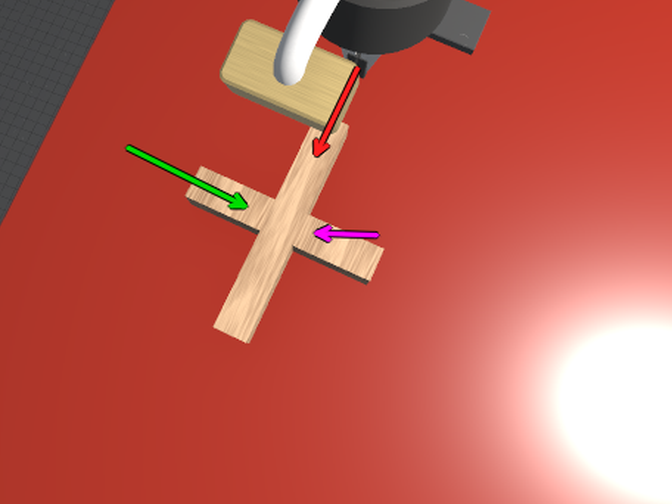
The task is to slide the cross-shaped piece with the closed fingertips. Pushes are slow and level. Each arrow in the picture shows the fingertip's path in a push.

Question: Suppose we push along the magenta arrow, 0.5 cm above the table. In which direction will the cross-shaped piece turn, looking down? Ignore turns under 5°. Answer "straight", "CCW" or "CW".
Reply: CW
